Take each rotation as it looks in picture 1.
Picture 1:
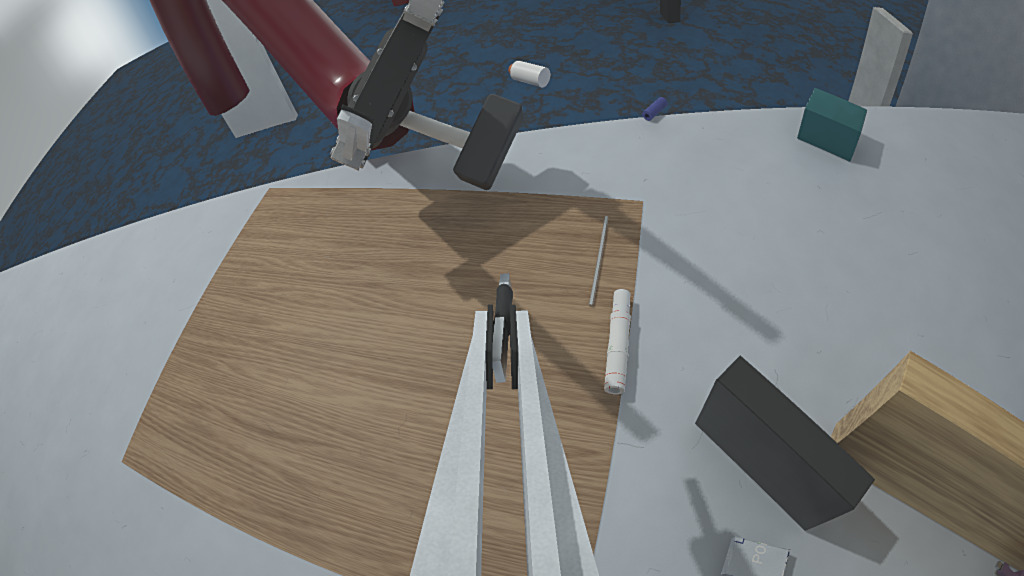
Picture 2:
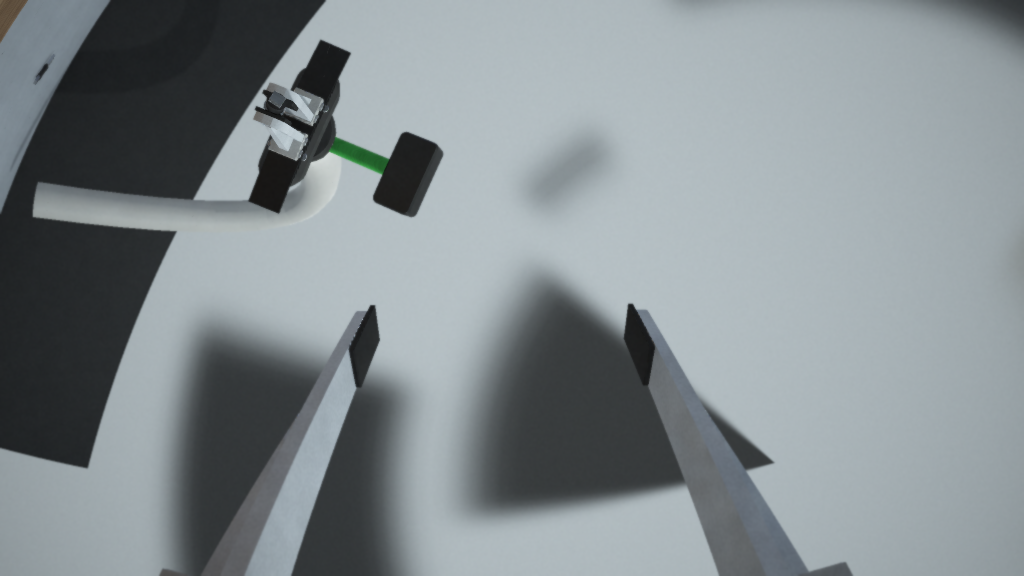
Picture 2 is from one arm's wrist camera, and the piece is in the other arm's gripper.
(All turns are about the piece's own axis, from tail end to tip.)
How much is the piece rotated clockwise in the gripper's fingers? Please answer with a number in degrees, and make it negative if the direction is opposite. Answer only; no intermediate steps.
-9

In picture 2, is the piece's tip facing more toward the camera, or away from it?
Toward
